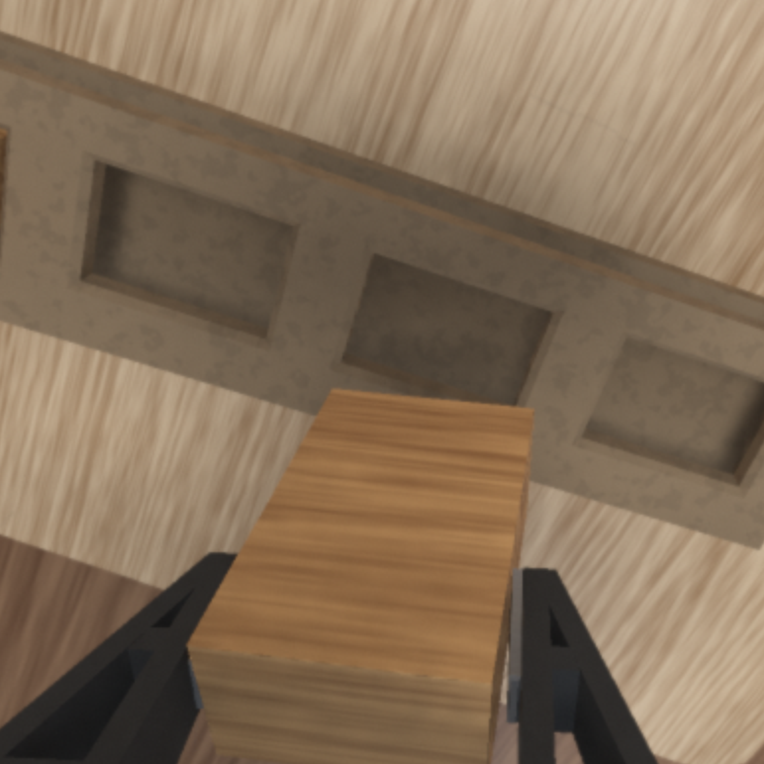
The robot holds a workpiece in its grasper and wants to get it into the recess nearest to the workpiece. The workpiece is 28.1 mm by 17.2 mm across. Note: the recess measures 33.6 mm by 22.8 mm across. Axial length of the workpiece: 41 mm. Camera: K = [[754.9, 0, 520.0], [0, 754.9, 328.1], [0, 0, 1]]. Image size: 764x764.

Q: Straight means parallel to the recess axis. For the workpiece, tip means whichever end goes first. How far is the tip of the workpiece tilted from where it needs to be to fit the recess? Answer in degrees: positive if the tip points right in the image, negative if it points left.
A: +3.8°
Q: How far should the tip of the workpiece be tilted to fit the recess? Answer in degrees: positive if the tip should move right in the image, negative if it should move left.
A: -3.8°
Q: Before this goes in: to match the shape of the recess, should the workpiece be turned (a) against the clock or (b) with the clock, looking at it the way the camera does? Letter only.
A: b
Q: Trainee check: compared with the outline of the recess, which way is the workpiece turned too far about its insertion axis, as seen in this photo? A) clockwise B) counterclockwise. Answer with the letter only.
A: B
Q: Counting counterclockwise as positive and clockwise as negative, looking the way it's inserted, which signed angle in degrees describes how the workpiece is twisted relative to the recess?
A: 16.5°
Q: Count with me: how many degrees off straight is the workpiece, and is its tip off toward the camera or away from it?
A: 7.2 degrees, toward the camera.
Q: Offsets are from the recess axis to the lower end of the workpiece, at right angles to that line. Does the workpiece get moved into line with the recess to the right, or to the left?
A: left
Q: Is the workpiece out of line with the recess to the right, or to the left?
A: right
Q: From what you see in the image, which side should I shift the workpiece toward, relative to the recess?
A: The left
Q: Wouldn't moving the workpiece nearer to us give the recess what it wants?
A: Yes
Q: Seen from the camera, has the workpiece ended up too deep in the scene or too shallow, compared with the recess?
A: Too deep
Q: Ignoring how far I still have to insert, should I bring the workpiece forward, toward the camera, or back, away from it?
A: I should bring it forward.
